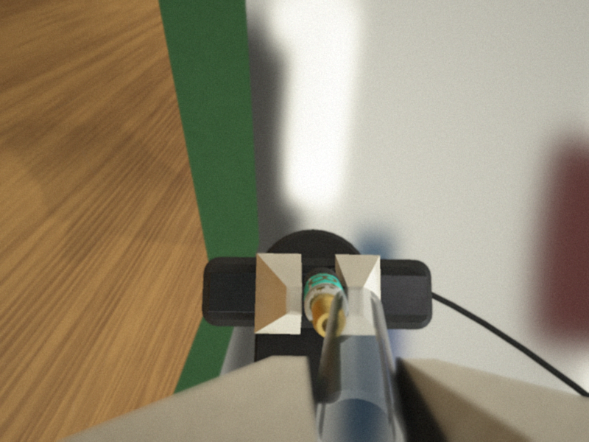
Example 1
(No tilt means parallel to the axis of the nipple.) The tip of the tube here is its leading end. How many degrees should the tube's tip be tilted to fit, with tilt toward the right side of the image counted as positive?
-9°
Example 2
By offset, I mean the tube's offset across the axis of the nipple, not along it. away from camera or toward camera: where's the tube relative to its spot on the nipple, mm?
toward camera, 6.8 mm
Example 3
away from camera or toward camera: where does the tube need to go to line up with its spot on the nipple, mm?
away from camera, 6.8 mm
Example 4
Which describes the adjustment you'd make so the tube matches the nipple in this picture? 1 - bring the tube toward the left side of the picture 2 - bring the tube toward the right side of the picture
1
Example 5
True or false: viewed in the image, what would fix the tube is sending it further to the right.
False
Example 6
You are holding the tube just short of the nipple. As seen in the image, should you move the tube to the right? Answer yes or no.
No
